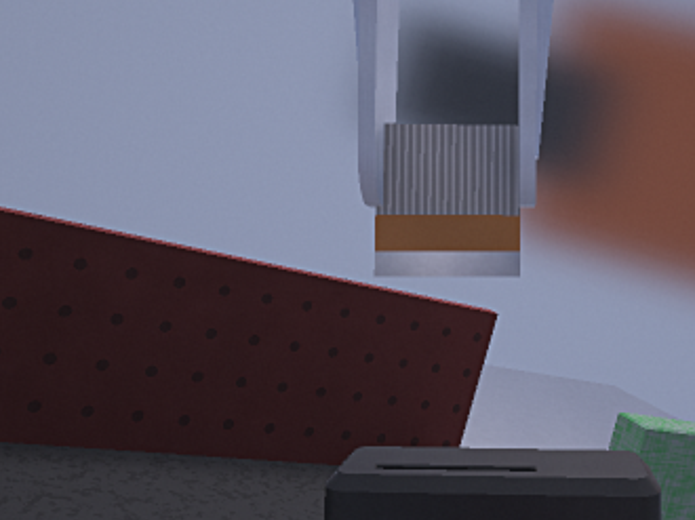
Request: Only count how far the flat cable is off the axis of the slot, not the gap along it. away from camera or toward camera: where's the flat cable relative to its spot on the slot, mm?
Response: away from camera, 4 mm

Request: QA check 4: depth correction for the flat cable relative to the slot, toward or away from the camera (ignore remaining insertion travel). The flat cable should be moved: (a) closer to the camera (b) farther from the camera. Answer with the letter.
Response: a

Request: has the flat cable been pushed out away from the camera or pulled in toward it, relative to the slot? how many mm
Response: pushed out away from the camera, 4 mm

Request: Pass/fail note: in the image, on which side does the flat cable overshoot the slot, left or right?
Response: Left
